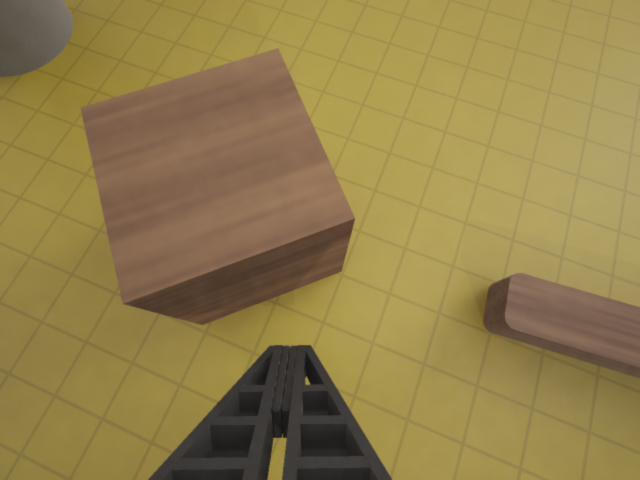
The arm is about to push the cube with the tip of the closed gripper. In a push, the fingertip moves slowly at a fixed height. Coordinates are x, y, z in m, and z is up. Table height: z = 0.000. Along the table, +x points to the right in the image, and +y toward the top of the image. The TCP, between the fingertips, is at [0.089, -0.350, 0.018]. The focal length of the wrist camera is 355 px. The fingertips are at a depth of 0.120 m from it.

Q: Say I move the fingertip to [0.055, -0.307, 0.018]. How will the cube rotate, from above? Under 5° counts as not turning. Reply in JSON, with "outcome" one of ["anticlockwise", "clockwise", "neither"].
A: {"outcome": "clockwise"}

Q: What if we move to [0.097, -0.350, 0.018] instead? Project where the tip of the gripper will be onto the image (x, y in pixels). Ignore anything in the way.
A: [315, 356]

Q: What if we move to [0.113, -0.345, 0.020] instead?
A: [359, 342]
